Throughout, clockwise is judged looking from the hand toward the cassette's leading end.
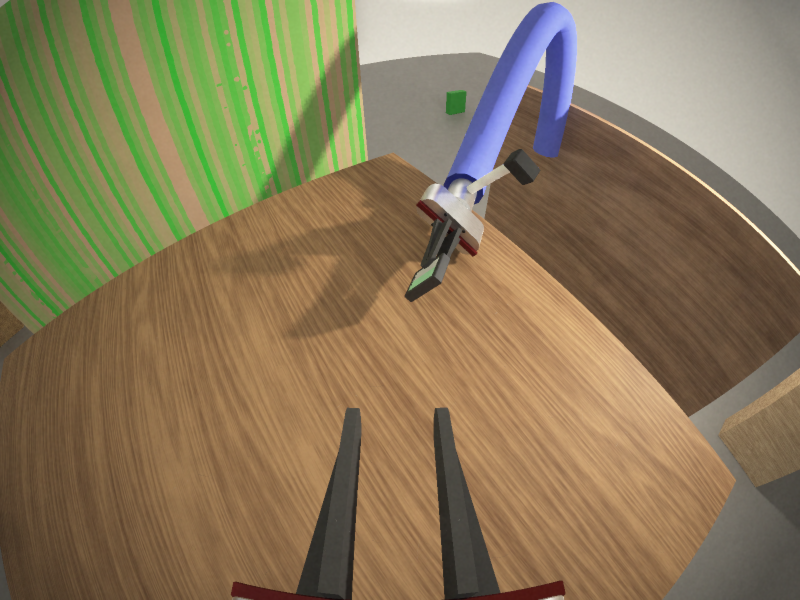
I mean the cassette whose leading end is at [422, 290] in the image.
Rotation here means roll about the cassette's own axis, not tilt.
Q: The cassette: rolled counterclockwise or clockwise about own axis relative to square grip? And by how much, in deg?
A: 0°
